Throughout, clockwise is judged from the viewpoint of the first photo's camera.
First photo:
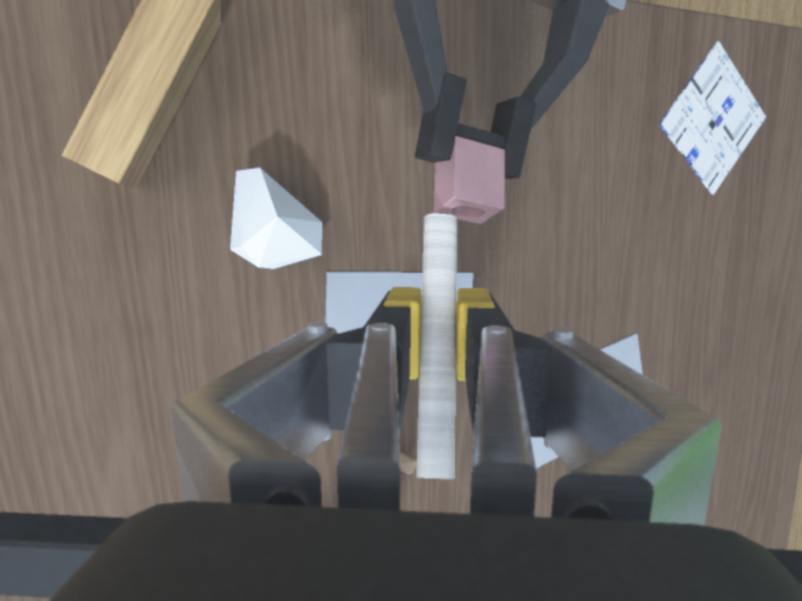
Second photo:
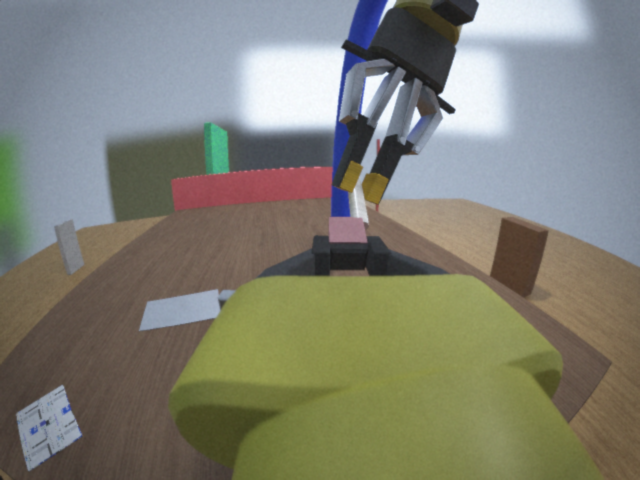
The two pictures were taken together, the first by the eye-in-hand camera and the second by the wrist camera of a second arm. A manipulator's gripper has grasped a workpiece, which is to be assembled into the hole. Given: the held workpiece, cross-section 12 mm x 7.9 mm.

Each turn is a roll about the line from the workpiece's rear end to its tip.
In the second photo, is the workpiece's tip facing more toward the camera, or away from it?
Toward

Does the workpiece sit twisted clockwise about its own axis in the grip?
Yes
